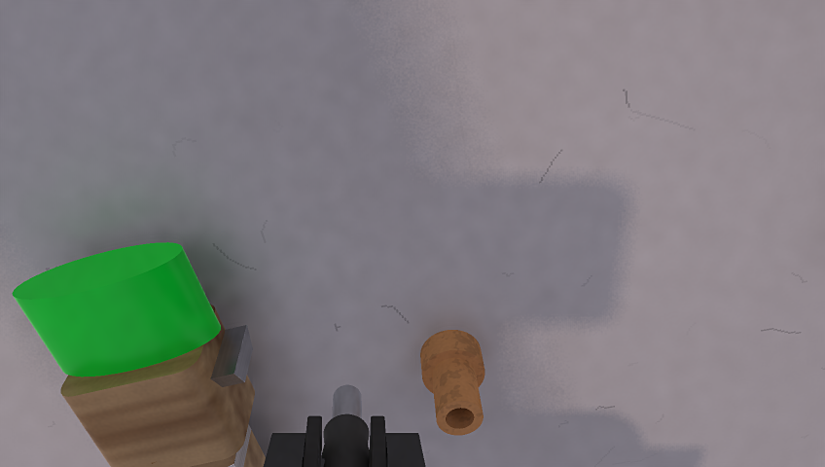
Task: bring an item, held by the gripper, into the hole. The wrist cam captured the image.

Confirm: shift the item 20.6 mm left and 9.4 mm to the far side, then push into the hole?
No. That move goes the wrong way. Tilt the item's tail end 2° left and 11° to the far side, pivoting on its tip. Shift the item 20.6 mm right and 9.4 mm to the far side. Then guide it straight in.
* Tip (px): (347, 396)
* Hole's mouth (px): (459, 418)
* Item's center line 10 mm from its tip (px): (346, 429)
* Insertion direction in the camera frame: [-0.05, -0.50, 0.86]
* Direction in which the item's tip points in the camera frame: [-0.08, -0.32, 0.95]
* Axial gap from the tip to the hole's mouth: 2.4 mm
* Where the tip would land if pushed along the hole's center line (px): (347, 387)
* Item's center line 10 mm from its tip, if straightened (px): (345, 438)
